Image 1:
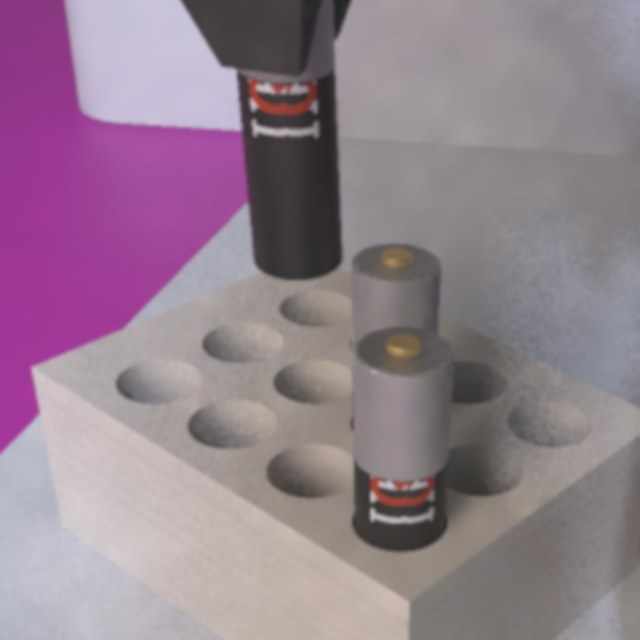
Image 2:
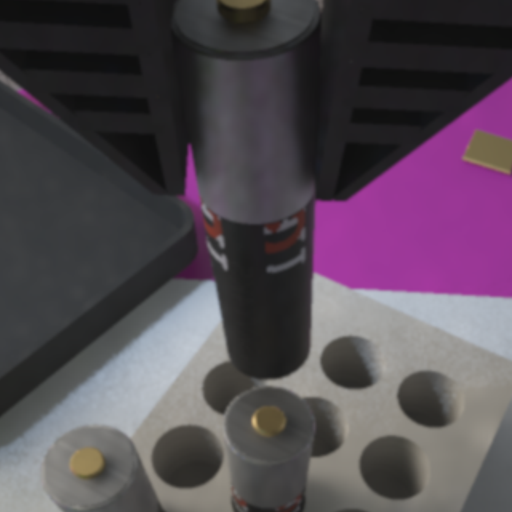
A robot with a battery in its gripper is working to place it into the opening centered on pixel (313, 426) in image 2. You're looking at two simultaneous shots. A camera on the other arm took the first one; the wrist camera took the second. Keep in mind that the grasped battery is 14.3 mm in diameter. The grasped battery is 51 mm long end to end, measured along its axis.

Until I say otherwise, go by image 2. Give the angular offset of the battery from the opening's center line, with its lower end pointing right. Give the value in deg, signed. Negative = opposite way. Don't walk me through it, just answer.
+3

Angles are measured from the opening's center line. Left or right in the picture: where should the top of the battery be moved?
Right

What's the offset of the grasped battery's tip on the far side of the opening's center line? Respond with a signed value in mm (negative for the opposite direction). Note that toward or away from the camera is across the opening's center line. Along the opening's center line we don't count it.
-1.6

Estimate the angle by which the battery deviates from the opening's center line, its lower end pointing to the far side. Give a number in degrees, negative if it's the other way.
0

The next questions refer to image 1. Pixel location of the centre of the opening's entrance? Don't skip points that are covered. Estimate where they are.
[315, 381]

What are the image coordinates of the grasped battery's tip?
[298, 260]

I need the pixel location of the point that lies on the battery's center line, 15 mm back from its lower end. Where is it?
[292, 173]

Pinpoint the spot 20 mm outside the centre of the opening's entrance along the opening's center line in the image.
[312, 282]

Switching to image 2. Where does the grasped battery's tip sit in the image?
[268, 346]

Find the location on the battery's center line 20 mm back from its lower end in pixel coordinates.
[262, 257]

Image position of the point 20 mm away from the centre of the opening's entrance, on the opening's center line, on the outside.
[321, 373]

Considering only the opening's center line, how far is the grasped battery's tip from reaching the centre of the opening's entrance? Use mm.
29.0 mm

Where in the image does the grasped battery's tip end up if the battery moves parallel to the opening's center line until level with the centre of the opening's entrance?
[268, 429]

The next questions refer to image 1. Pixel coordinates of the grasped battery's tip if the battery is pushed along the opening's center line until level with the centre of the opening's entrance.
[303, 410]

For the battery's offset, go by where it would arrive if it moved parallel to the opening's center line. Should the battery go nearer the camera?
No

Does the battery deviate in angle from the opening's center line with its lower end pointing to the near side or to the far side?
Far side
